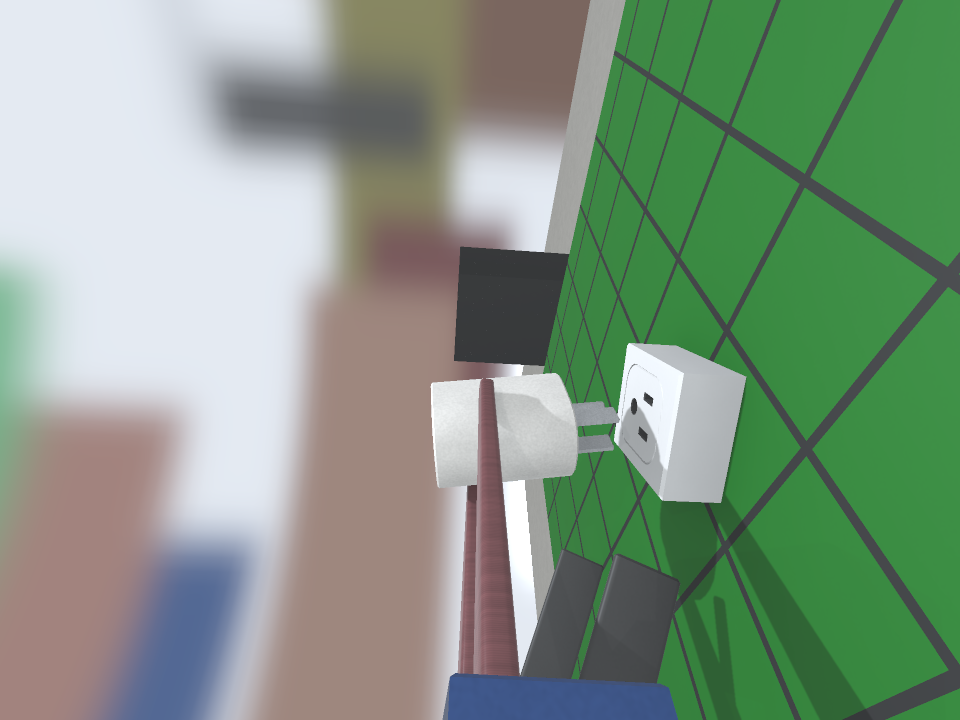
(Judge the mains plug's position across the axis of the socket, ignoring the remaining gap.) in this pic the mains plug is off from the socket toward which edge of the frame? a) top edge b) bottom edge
b
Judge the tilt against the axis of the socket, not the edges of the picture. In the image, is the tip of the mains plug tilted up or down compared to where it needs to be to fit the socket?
up
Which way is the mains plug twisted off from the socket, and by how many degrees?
Clockwise, 21°
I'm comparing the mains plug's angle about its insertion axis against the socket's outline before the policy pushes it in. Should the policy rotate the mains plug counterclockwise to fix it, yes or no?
Yes.
